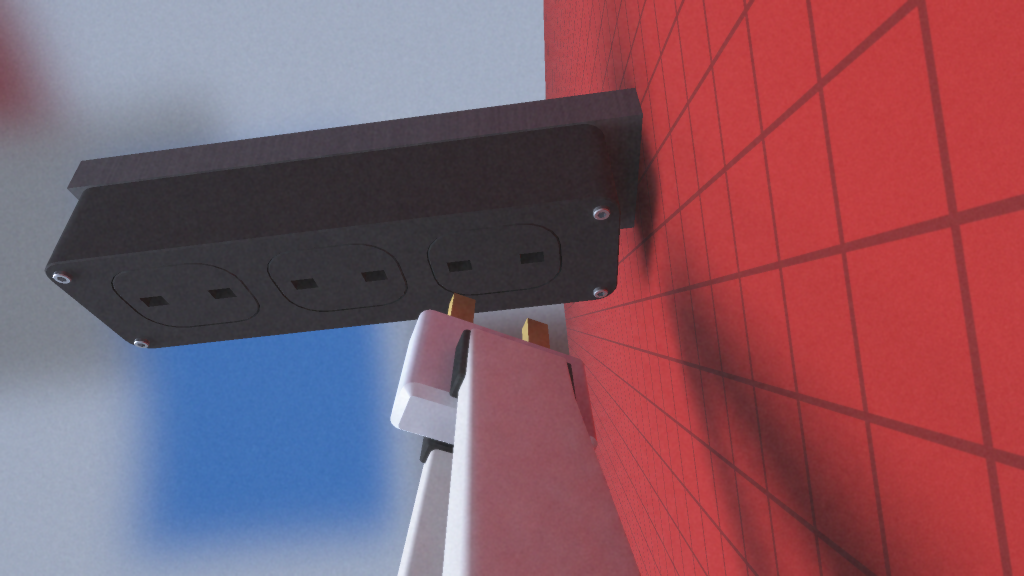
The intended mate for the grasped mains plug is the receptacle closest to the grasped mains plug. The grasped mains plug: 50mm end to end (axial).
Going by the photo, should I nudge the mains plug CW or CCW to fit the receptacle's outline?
Nudge it 29° CCW.

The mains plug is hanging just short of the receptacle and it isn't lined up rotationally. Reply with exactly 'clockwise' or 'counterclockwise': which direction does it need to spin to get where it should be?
counterclockwise

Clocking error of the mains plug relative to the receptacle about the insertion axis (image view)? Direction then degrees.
CW 29 deg

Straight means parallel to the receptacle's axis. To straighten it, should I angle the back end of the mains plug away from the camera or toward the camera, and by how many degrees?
Away from the camera, 24 degrees

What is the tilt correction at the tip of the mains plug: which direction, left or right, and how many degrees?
Left, 3°

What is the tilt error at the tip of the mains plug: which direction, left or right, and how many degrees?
Right, 3°
